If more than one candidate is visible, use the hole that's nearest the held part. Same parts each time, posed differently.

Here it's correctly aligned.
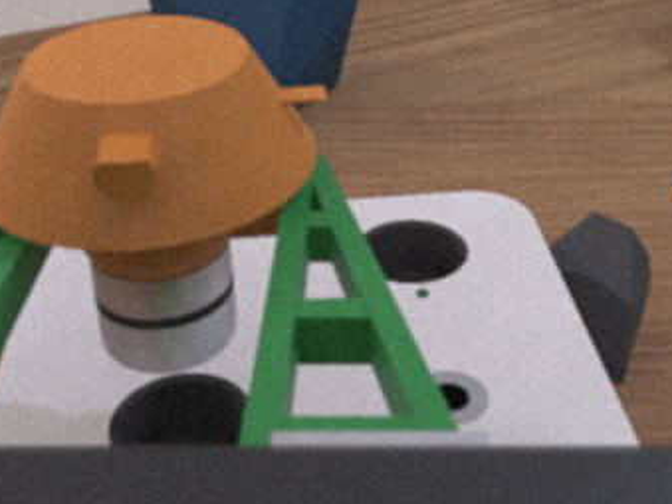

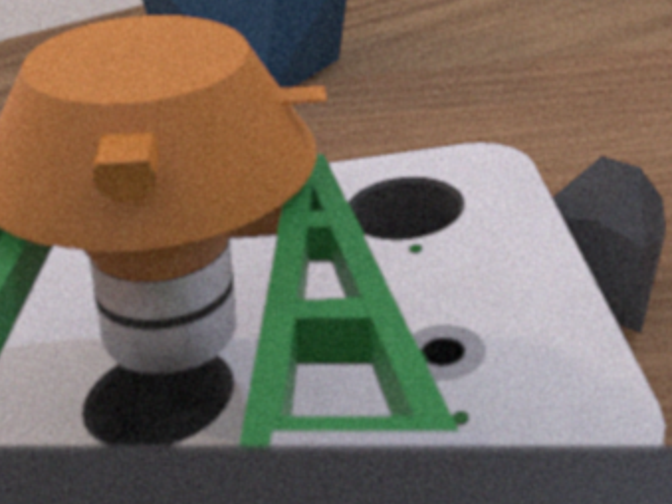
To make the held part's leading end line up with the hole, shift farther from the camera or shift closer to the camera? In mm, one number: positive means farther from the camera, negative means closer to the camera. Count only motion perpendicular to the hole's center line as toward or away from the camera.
-4
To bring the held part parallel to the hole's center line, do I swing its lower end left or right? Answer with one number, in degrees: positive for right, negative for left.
5
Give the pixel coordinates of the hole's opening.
(158, 395)
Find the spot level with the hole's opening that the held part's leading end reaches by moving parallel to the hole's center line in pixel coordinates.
(178, 367)
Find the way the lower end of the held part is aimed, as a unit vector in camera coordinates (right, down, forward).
[0.02, 0.90, 0.44]

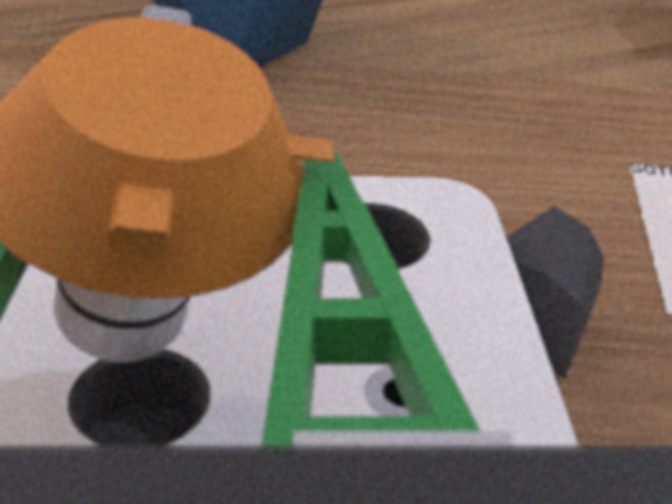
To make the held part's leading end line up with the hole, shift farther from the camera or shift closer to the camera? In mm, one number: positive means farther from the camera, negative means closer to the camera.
-2
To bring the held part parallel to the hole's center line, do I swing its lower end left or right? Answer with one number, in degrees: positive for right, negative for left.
8
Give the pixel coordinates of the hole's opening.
(140, 396)
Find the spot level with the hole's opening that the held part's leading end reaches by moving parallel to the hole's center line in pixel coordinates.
(123, 386)
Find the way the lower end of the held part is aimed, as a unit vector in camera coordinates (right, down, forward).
[-0.25, 0.77, 0.59]

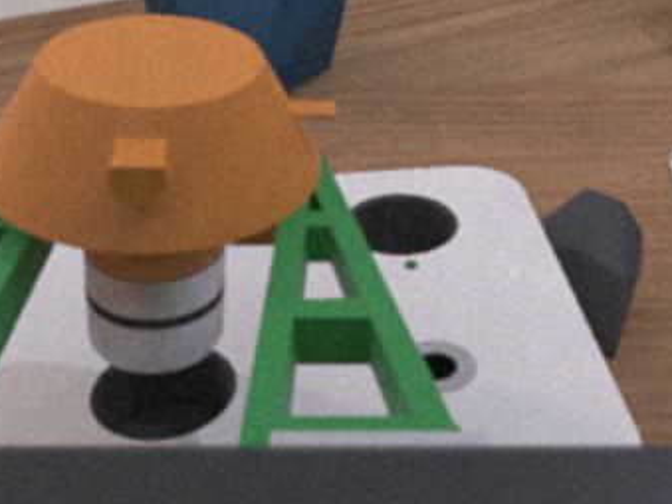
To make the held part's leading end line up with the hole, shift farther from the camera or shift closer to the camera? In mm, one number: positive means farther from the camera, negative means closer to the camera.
0
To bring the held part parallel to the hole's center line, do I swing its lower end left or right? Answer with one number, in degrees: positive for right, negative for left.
5
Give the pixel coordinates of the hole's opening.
(164, 388)
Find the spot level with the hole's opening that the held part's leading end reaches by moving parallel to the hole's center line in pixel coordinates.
(164, 388)
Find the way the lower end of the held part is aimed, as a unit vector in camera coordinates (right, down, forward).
[-0.08, 0.89, 0.44]

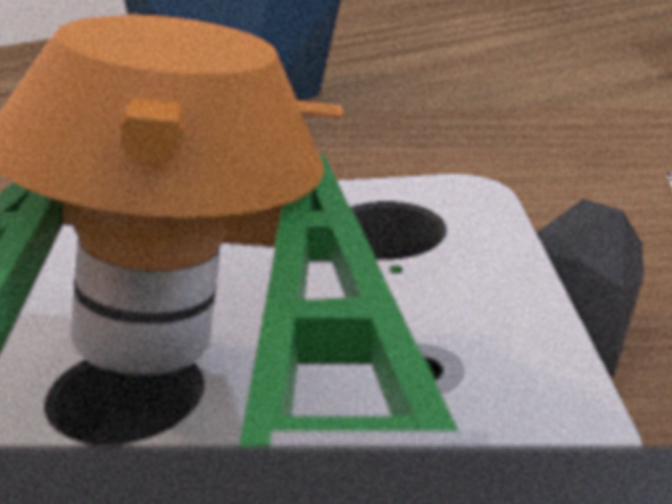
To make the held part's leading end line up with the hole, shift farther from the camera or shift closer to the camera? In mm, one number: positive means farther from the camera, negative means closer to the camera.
-4
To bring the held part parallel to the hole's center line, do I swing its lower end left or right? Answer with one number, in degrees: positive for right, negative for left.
10
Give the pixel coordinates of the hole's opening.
(125, 392)
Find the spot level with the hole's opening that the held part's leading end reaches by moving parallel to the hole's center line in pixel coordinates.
(144, 367)
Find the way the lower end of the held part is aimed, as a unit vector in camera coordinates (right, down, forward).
[-0.14, 0.95, 0.28]

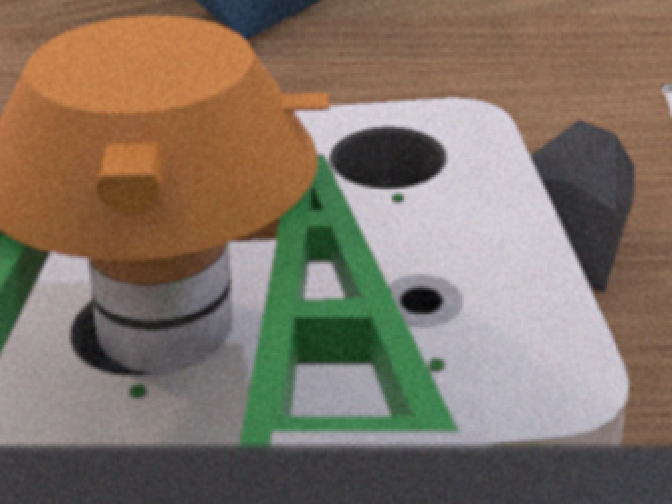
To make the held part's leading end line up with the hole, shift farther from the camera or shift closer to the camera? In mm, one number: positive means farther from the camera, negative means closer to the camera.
2
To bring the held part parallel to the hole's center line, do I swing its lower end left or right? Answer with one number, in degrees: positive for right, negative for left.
2
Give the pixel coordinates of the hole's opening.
(145, 323)
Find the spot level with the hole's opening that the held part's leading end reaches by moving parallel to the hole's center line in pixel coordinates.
(167, 331)
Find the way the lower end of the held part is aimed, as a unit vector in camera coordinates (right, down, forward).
[-0.02, 0.88, 0.47]

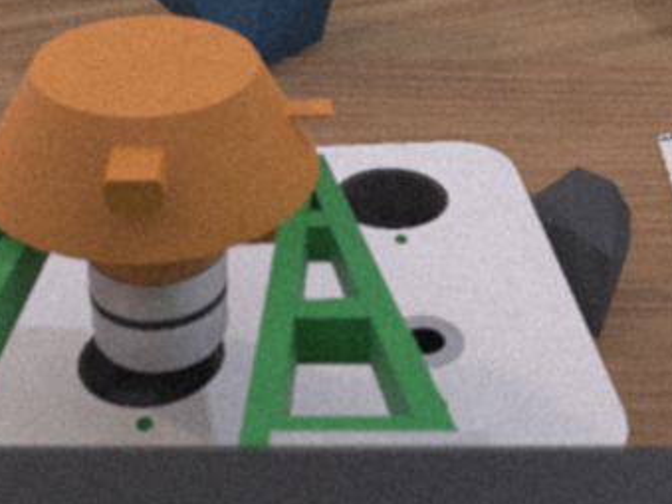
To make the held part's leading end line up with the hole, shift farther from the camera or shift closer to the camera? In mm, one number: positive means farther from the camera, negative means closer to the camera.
1
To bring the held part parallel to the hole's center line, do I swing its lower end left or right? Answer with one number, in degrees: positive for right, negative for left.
2
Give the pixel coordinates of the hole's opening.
(152, 356)
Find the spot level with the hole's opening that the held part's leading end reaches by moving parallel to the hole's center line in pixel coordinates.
(164, 360)
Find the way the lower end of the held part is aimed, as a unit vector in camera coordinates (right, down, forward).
[-0.05, 0.87, 0.49]

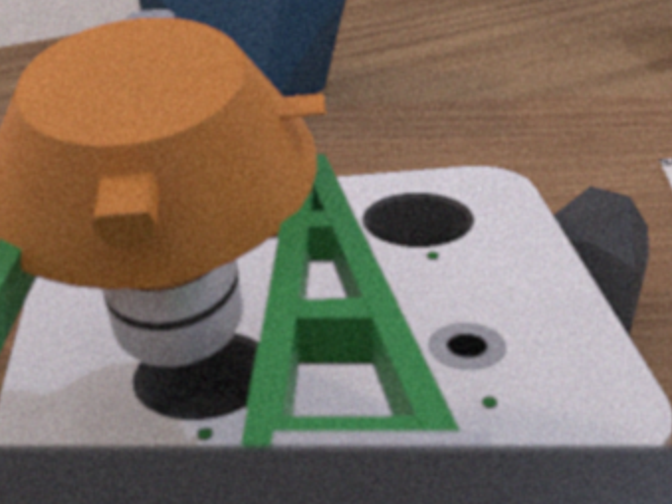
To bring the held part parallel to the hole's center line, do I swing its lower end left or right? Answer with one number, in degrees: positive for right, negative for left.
-3
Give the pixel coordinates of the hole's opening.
(204, 373)
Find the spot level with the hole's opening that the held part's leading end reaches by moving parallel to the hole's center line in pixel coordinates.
(184, 375)
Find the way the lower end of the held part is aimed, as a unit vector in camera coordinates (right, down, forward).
[0.03, 0.81, 0.59]
